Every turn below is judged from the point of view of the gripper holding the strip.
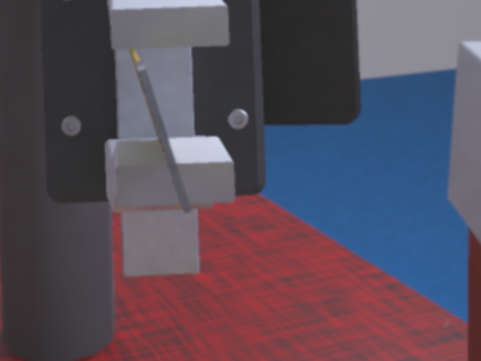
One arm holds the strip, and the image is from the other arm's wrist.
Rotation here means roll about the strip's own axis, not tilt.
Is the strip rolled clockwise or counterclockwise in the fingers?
Clockwise
